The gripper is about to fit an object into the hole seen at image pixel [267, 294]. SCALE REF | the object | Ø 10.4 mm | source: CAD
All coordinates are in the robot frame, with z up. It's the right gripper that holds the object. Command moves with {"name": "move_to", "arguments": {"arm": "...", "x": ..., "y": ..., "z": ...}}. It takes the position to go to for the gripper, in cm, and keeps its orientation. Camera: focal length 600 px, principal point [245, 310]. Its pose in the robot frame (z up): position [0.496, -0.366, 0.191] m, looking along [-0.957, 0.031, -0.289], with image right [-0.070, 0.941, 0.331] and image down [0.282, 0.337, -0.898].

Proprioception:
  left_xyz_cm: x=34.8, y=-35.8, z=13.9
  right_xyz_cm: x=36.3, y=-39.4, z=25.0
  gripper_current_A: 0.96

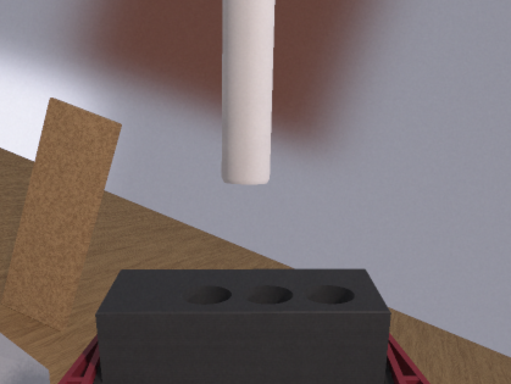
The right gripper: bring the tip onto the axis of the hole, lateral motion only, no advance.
{"name": "move_to", "arguments": {"arm": "right", "x": 36.5, "y": -38.9, "z": 25.1}}
